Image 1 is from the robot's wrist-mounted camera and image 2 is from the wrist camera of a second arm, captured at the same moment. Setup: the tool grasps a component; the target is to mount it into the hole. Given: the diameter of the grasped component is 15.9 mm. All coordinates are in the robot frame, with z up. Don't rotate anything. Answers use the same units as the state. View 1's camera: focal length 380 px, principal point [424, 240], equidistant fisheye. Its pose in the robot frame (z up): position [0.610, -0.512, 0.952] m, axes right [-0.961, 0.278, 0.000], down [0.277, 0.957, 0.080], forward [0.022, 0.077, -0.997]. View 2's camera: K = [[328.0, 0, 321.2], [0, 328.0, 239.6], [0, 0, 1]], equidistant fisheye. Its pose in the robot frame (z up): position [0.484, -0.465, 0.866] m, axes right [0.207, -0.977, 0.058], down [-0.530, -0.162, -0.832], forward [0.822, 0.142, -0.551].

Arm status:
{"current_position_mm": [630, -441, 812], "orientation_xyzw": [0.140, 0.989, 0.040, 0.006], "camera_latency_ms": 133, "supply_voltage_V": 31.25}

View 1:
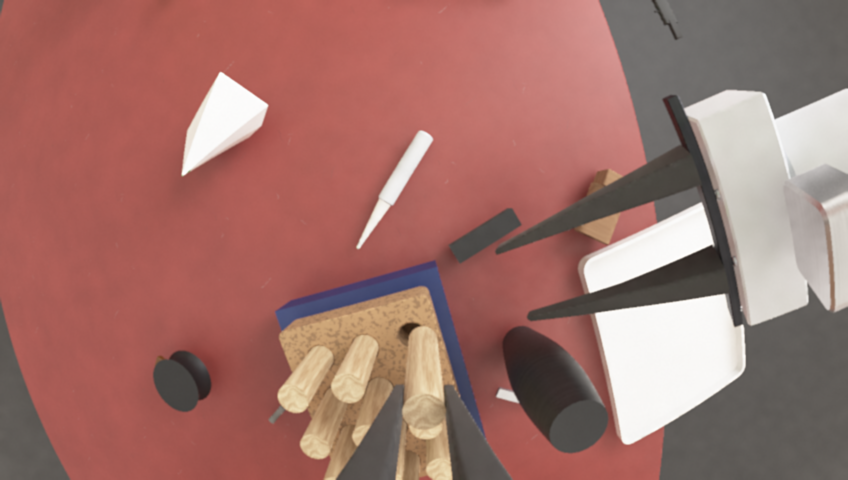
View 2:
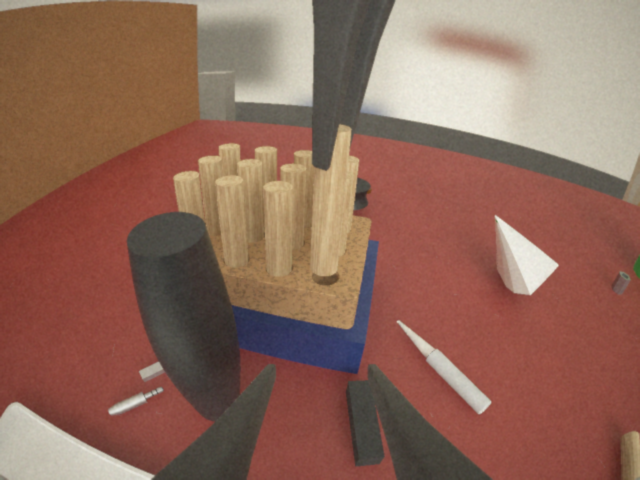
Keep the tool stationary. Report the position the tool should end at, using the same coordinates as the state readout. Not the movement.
[630, -441, 812]

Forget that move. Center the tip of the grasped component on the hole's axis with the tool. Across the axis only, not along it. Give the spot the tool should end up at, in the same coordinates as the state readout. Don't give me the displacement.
[637, -441, 812]
